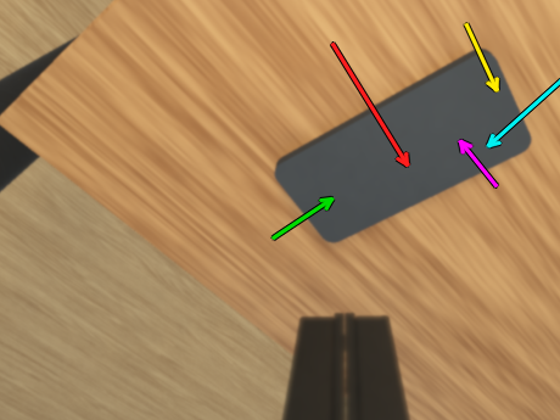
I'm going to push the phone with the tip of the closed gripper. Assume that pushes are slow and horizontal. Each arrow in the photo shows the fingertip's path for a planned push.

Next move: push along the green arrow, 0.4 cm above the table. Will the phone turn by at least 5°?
No.
